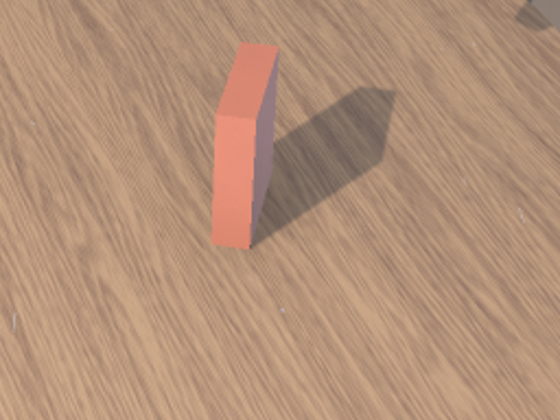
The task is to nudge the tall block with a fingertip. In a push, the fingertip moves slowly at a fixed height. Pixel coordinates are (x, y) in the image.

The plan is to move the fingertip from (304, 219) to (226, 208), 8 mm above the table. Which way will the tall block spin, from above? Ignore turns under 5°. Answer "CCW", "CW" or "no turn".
CW
